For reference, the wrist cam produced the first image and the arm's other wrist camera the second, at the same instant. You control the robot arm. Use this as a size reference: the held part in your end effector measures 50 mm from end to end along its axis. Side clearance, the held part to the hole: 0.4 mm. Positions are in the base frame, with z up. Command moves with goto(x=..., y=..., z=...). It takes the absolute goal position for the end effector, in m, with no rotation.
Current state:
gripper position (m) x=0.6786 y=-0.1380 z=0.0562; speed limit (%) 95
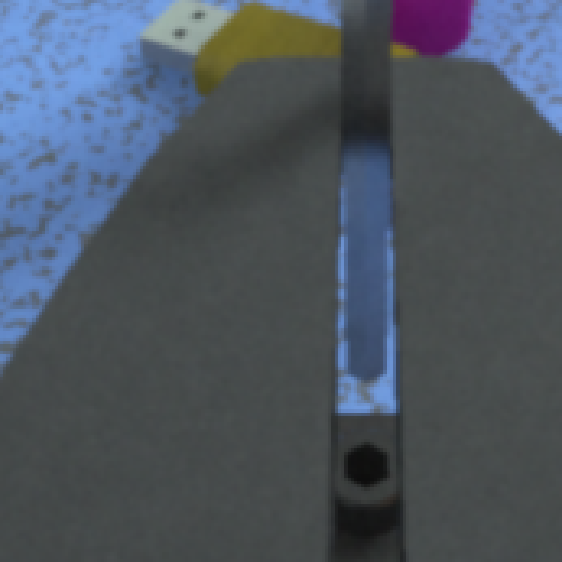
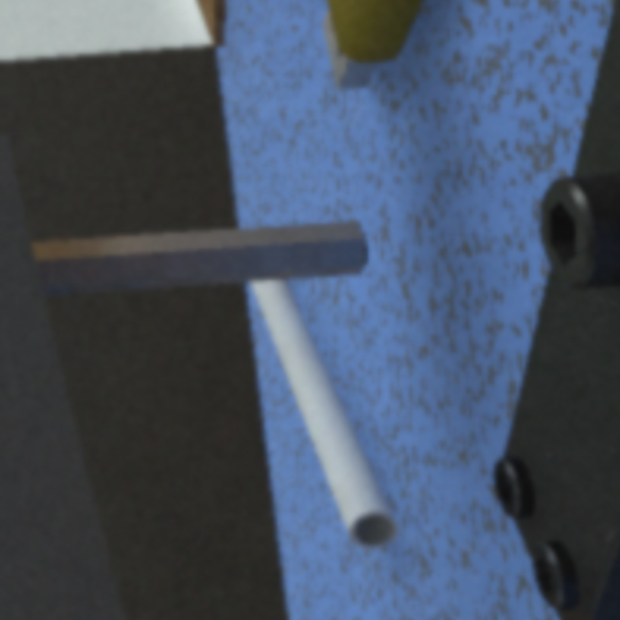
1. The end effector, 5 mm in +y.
goto(x=0.6786, y=-0.1330, z=0.0562)
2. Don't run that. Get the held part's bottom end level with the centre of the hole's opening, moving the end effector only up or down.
goto(x=0.6786, y=-0.1380, z=0.0411)
